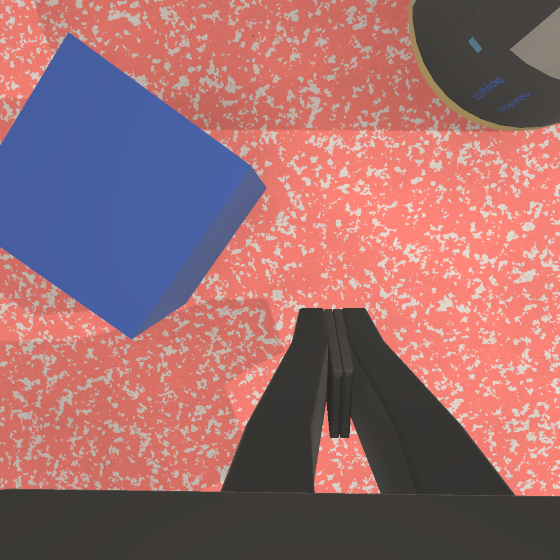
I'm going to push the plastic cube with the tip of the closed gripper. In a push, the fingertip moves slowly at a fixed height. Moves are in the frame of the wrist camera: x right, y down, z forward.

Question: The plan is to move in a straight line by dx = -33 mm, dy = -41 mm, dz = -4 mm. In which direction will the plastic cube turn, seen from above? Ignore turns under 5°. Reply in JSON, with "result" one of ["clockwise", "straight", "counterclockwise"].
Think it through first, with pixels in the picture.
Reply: The push goes from (331, 338) to (213, 193).
In the picture, it goes mostly up.
The center of mass is at (140, 199).
The push's line passes right of the center of mass.
Pushing up, right of the center of mass, turns it counterclockwise.
Answer: {"result": "counterclockwise"}
